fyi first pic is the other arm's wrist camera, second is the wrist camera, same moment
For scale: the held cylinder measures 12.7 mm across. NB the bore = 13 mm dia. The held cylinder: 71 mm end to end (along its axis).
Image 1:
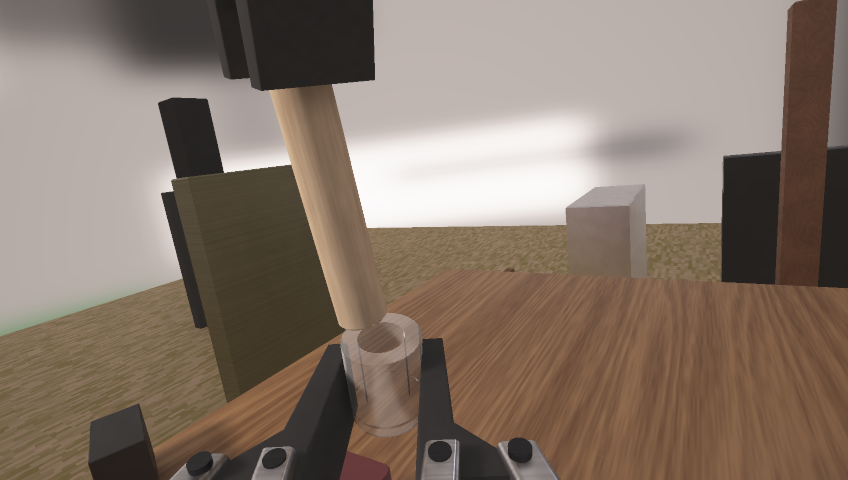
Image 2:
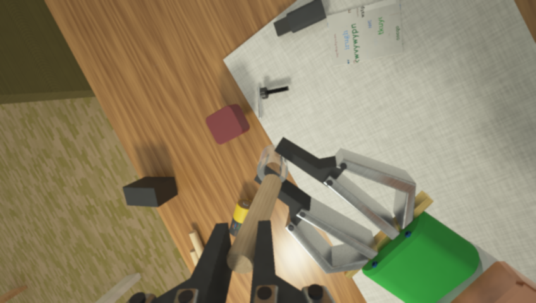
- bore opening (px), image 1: x=381, y=336
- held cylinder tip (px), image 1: x=363, y=318
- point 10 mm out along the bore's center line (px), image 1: x=377, y=306
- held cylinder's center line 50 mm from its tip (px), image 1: x=309, y=119
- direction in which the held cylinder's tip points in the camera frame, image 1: [0.18, 0.92, 0.36]
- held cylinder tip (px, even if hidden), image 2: x=272, y=181
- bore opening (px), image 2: x=272, y=170
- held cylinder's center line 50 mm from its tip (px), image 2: x=252, y=231
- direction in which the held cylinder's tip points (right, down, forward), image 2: [0.21, -0.39, 0.90]
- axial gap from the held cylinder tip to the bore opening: 8.4 mm
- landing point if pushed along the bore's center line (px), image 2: x=273, y=176
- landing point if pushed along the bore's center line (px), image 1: x=367, y=343

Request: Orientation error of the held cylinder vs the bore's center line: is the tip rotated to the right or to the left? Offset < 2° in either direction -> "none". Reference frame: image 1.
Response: right

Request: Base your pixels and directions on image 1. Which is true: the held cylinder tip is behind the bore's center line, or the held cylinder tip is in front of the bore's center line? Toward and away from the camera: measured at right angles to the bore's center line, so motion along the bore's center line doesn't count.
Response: in front

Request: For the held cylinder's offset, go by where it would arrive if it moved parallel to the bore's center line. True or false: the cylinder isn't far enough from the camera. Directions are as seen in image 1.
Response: True

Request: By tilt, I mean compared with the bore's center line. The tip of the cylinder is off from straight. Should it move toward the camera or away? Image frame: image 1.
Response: away

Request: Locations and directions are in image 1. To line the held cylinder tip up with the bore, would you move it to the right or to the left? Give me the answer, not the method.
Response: right

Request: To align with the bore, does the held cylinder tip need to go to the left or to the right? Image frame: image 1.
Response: right

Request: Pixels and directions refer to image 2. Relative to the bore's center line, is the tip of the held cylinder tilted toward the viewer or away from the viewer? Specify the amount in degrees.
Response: toward, 5°

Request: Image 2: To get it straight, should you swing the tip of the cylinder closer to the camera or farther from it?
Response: farther
